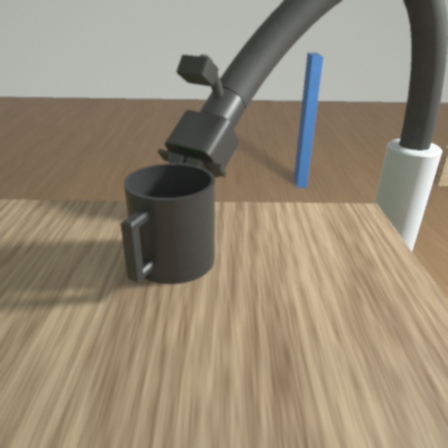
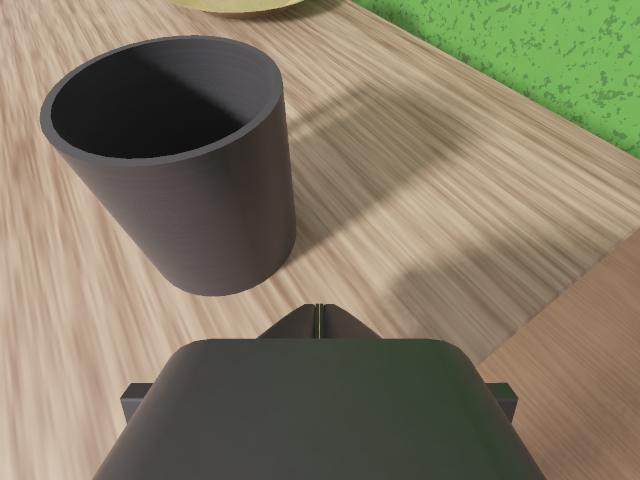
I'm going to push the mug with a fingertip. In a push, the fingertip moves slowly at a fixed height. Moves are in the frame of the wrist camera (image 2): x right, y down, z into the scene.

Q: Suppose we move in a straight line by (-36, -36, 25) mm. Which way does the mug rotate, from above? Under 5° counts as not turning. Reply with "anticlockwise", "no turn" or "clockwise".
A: no turn
